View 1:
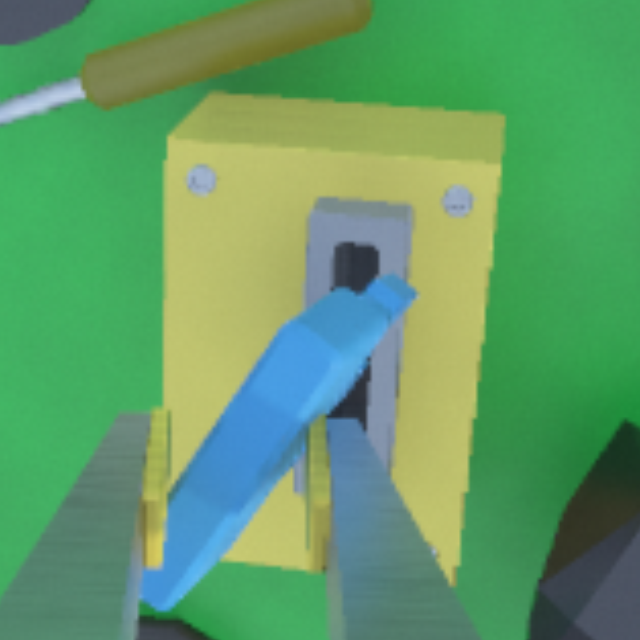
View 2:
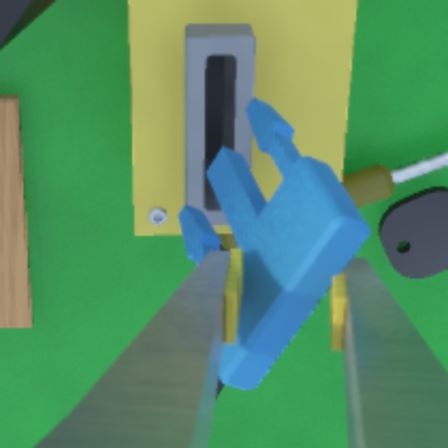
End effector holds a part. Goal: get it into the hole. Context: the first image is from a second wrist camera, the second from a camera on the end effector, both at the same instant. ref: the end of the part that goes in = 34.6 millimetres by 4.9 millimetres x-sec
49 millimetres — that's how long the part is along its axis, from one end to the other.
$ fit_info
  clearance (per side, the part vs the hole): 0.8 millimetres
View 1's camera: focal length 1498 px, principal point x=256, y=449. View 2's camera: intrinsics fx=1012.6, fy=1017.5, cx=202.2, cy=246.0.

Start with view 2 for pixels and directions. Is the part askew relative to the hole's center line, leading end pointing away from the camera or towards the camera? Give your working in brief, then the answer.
If it were straight, the part would be seen about 26° from end-on
It's seen about 35° from end-on
Its rear end leans 35 - 26 = 9° away from the camera, so its leading end points towards the camera
=> towards
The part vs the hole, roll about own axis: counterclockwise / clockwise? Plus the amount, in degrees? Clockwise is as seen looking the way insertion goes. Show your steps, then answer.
Across its leading end, its midline runs from x=186, y=220 to x=262, y=101
Matched to the hole, that would run from x=220, y=223 to x=226, y=95
So it's rolled about 30° clockwise
=> clockwise, 30°
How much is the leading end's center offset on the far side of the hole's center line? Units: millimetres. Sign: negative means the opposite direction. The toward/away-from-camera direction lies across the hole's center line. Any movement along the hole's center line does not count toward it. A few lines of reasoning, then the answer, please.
View 2: leading end at x=223, y=162, hole at x=219, y=136
View 1: leading end at x=342, y=370, hole at x=348, y=364
Let g be the gap along the axis, d the offset away from view 2's camera, and s the offset to the right in view 2
s ≈ -0.3 mm
In view 2 it looks 5.5 mm out along the axis: 0.41 g + 0.91 d = 5.5
In view 1 it looks 1.1 mm out along the axis: 0.37 g - 0.85 d + 0.37 s = 1.1
Solving: g = 8.4 mm, d = 2.2 mm
=> +2.2
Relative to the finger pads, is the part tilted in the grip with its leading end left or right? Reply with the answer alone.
left
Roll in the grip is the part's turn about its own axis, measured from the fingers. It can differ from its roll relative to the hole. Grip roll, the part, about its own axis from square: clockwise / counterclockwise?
clockwise
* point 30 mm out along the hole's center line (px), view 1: x=322, y=449
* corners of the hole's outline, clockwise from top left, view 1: x=334, y=241, x=380, y=245, x=362, y=479, x=319, y=474
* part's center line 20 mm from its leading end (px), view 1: x=299, y=407
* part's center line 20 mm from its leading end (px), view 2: x=249, y=215
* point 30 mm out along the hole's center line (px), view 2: x=232, y=200
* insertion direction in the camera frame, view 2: [-0.07, -0.50, 0.87]
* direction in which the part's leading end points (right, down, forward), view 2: [-0.23, -0.58, 0.78]
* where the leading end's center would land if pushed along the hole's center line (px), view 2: x=220, y=146
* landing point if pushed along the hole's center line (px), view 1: x=348, y=349
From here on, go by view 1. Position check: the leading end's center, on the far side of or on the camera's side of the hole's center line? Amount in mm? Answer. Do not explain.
camera's side, 2.2 mm
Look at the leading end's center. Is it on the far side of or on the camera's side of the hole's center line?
camera's side
